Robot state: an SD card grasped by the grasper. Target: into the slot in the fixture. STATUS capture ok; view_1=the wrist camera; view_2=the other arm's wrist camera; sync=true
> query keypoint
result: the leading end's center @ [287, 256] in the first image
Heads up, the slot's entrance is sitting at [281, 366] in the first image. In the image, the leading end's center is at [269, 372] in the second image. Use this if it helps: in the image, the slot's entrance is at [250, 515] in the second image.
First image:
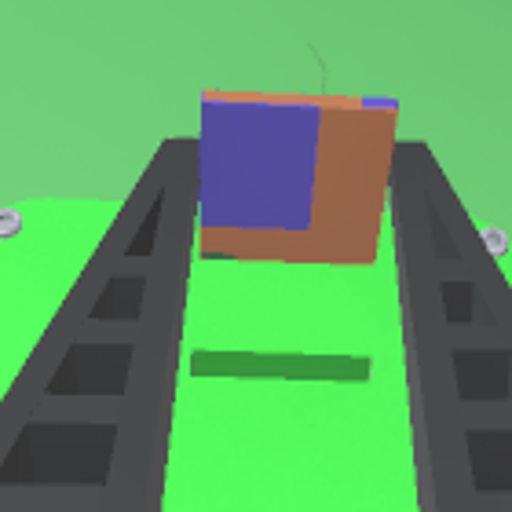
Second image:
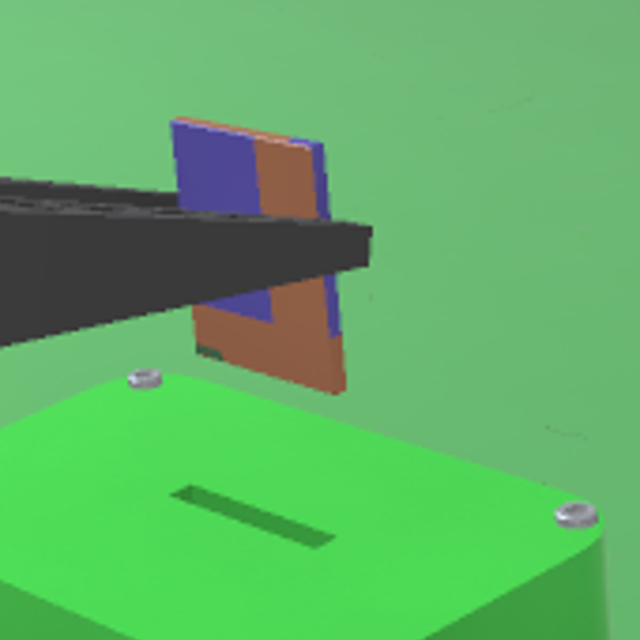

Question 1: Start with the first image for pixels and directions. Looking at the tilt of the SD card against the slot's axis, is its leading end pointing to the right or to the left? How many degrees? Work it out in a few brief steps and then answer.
Leading end at [287, 256]
30 mm back along its center line: [298, 110]
If it were straight, that would be at [298, 110]
The difference has a component of 0.0 px to the right
At about 8.16 px/mm, that's 0.0 / 8.16 = 0.0 mm
Its back end leans asin(0.0 / 30) = 0° that way
Answer: 0°

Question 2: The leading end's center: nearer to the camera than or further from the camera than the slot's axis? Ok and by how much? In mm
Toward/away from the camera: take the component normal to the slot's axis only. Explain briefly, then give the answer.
The first image: leading end at [287, 256], slot at [281, 366]
The second image: leading end at [269, 372], slot at [250, 515]
Let g be the gap along the axis, d the offset away from the first image's camera, and s the offset to the right in the first image
s ≈ -0.4 mm
In the first image it looks 14.0 mm out along the axis: 0.51 g + 0.86 d = 14.0
In the second image it looks 17.6 mm out along the axis: 0.9 g + 0.27 d - 0.34 s = 17.6
Solving: g = 17.7 mm, d = 5.8 mm
Answer: 5.8 mm further

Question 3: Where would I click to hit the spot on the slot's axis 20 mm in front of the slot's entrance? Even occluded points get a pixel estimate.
[288, 283]

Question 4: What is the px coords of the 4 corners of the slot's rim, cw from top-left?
[191, 349], [372, 356], [373, 382], [189, 375]

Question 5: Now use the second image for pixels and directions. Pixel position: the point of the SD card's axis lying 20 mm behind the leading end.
[254, 223]

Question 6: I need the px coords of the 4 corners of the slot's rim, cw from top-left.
[168, 495], [190, 484], [338, 537], [314, 549]

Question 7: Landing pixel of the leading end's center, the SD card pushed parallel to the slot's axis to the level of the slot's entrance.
[283, 498]

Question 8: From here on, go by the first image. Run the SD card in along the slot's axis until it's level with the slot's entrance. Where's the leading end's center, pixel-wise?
[281, 328]
